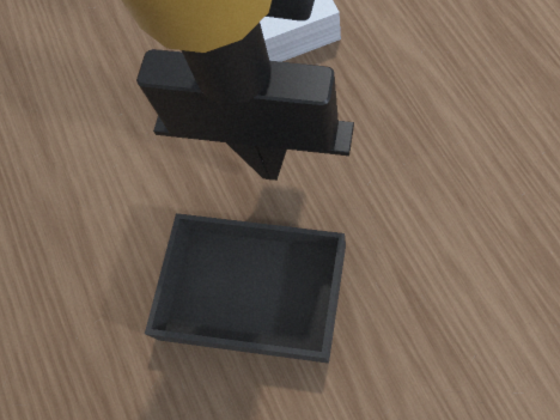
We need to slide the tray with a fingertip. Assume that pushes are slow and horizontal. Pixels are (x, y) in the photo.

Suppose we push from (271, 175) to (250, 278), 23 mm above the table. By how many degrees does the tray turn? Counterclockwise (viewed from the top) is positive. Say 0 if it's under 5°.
0
